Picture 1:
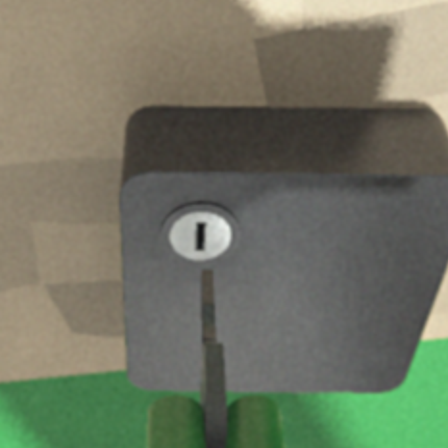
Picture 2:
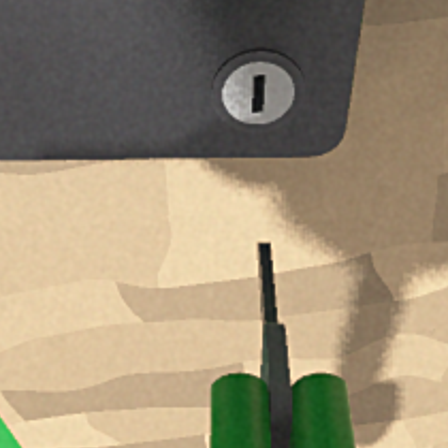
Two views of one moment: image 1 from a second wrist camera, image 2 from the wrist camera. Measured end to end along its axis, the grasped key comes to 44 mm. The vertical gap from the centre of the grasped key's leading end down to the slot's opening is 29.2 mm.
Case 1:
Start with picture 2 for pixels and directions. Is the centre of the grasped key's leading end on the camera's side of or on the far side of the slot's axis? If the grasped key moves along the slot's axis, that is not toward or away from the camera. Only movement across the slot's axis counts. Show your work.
Picture 2: tip at (263, 246), slot at (258, 94)
Picture 1: tip at (207, 274), slot at (200, 236)
Let g be the gap along the axis, d the offset away from picture 2's camera, and s the offset to the right in picture 2
s ≈ -1.7 mm
In picture 2 it looks 28.2 mm out along the axis: 0.56 g + 0.83 d + 0.01 s = 28.2
In picture 1 it looks 7.4 mm out along the axis: 0.63 g - 0.77 d + 0.03 s = 7.4
Solving: g = 29.3 mm, d = 14.3 mm
Answer: Far side
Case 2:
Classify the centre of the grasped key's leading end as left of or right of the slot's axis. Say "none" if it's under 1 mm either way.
Left
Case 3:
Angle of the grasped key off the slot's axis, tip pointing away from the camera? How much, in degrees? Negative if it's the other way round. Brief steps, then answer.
If it were straight, the grasped key would be seen about 45° from end-on
It's seen about 45° from end-on
Its back end leans 45 - 45 = 0°
Answer: 0
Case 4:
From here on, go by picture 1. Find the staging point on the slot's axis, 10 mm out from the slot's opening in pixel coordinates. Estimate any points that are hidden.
(201, 264)
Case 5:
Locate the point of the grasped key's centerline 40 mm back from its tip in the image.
(213, 439)
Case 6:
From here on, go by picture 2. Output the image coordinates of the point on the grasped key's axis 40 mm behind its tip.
(277, 423)
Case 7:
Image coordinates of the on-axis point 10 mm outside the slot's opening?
(261, 123)
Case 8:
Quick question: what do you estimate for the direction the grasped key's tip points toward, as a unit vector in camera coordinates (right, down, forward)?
[-0.02, -0.76, 0.65]
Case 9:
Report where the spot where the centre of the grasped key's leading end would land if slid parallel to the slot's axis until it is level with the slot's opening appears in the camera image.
(255, 151)
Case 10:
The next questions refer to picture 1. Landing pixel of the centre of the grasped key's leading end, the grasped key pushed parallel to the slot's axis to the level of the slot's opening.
(203, 186)
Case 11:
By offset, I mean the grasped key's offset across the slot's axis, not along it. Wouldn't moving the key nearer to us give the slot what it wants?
No
